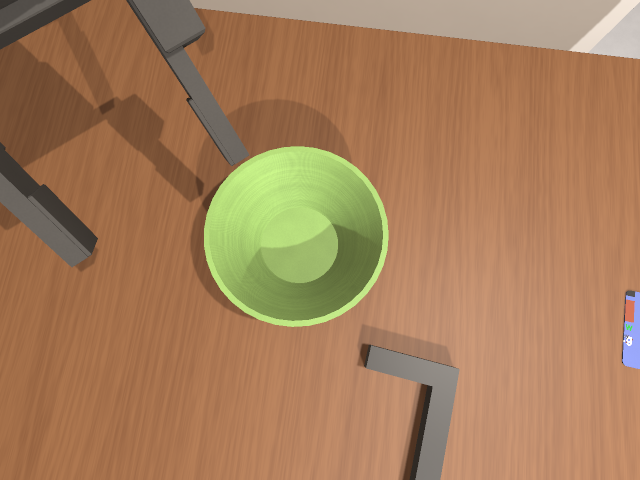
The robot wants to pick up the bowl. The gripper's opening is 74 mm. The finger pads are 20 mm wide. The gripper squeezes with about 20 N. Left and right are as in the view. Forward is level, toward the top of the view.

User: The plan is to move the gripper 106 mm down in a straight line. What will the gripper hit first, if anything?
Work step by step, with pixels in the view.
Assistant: Path of the gripper's tip: [163, 203] to [220, 244]
Height above the table: 99 mm to -7 mm
After 55 mm, a finger hits the bowl at [235, 177].
Answer: The bowl
